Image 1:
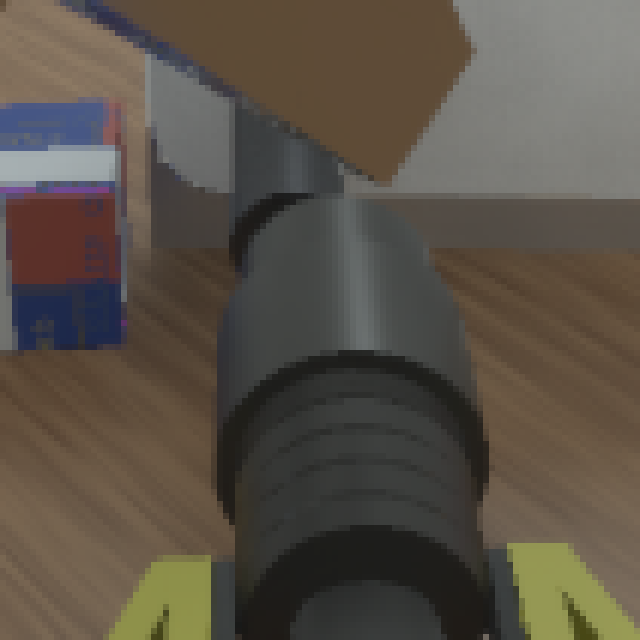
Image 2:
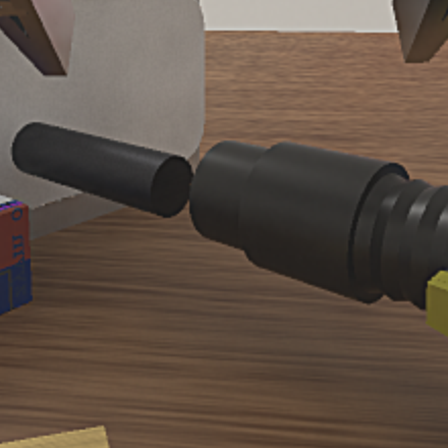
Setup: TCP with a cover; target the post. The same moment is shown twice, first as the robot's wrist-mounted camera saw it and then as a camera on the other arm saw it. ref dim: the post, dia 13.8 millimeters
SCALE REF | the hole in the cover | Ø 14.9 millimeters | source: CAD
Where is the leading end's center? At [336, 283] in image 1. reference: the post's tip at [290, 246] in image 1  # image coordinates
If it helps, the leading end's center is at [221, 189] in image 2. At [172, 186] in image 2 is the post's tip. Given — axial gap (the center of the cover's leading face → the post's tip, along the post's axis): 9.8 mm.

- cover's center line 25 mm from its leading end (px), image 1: [346, 400]
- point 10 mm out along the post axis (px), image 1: [292, 286]
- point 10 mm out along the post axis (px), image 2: [207, 196]
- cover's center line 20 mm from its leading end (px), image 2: [300, 210]
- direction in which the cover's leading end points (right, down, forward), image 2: [-0.75, -0.11, 0.65]
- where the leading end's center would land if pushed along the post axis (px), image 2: [187, 180]
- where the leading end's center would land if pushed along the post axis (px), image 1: [332, 244]
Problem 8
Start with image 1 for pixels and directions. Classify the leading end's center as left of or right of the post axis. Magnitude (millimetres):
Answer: 4.8 mm right
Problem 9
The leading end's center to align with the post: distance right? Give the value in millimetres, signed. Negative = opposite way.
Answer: -4.8
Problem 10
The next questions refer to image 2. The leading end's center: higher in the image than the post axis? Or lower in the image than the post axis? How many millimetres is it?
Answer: 2.1 mm higher
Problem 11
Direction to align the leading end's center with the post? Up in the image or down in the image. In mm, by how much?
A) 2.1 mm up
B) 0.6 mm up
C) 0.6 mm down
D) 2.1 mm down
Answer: D
